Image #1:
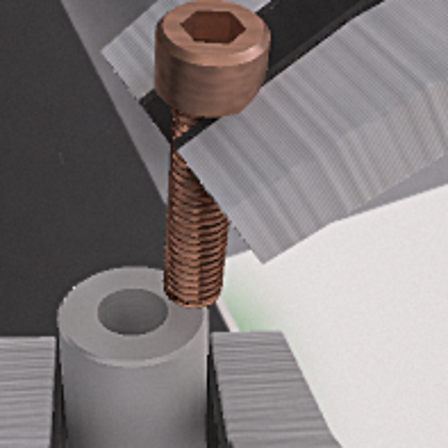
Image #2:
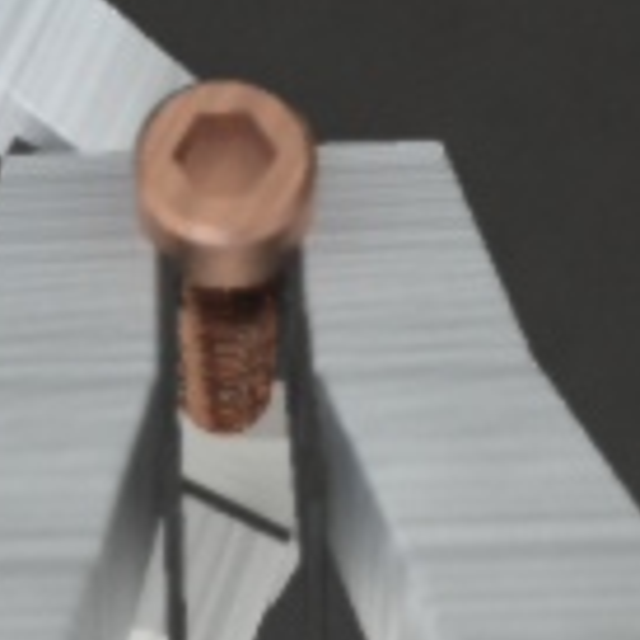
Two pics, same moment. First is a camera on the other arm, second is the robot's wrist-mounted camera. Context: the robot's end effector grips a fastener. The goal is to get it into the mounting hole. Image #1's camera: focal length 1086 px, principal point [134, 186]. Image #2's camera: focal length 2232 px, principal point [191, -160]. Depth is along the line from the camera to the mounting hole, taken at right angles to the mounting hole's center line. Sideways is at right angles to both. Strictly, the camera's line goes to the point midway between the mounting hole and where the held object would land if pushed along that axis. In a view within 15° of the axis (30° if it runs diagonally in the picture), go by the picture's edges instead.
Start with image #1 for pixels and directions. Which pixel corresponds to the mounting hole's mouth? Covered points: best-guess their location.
[132, 311]
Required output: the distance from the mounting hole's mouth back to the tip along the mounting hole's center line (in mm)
3.2 mm
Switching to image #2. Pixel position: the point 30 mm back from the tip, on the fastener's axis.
[224, 159]
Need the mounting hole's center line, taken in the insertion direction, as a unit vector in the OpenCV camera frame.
[-0.13, 0.57, 0.81]
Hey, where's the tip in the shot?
[223, 390]
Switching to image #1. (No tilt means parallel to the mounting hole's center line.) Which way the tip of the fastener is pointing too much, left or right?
It points too much to the left.
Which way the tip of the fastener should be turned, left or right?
It should be turned to the right.
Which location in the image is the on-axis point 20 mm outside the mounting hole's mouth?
[126, 142]
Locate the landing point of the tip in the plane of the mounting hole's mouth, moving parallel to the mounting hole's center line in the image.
[192, 312]
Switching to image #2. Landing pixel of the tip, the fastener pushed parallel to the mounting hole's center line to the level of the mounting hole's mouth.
[216, 409]
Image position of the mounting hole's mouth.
[258, 328]
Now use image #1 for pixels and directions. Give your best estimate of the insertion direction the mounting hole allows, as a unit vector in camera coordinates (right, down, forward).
[0.03, 0.83, 0.56]
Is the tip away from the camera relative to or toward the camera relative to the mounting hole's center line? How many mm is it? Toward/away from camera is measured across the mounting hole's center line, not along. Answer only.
Toward, 0.3 mm
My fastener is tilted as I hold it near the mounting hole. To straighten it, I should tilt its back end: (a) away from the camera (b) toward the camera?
a
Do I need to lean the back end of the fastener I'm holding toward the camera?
No.
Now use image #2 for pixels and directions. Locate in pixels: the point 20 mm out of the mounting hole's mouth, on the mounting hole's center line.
[312, 189]
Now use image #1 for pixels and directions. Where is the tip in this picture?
[192, 287]
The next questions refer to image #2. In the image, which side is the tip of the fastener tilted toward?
Right
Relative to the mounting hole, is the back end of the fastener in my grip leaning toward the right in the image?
No
